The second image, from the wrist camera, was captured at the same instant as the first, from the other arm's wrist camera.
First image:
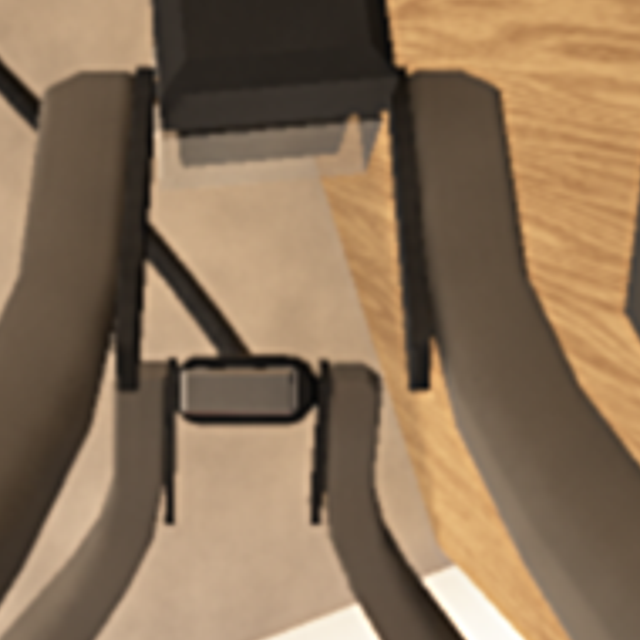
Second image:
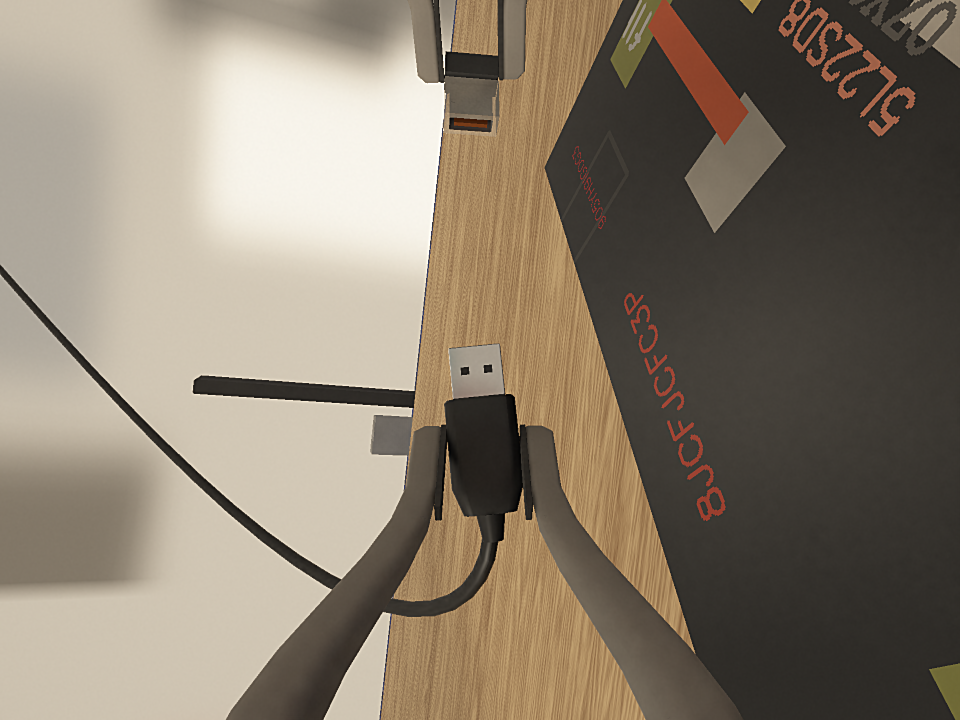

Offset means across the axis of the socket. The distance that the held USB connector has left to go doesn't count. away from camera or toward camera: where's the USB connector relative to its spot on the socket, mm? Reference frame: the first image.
toward camera, 6.8 mm

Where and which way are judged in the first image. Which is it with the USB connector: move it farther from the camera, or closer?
Move it farther from the camera, 6.8 mm.

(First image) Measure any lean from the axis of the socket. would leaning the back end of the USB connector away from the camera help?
no

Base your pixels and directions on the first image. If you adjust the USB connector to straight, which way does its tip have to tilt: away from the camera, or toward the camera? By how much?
Away from the camera, 11 degrees

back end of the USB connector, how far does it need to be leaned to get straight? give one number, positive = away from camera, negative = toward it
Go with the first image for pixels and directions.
-11°

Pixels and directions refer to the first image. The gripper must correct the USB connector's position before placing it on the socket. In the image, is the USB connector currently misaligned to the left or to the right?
To the right

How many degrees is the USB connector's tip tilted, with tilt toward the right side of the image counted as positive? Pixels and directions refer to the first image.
-3°

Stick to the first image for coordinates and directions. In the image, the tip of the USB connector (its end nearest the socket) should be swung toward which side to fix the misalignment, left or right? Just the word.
right
